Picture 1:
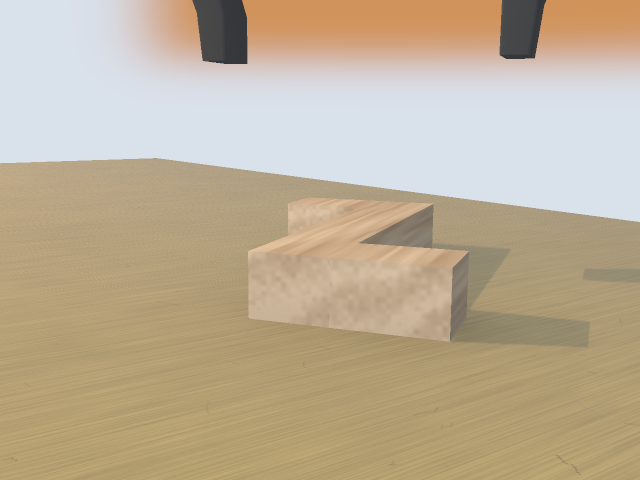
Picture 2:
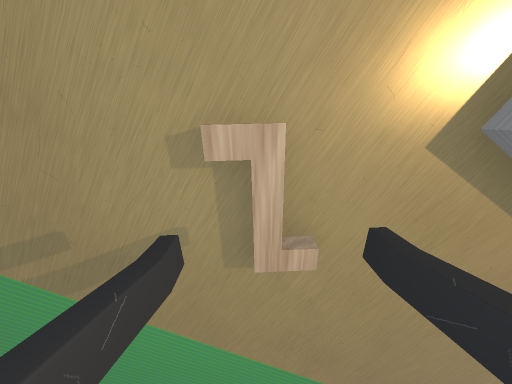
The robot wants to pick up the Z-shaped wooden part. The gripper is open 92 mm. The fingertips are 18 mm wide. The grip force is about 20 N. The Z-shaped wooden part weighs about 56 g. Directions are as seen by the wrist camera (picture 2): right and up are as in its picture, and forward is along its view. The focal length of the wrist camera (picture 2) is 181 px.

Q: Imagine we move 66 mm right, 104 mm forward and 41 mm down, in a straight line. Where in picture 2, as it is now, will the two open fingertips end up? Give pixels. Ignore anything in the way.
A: [283, 257] and [368, 254]

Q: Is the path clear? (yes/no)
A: no
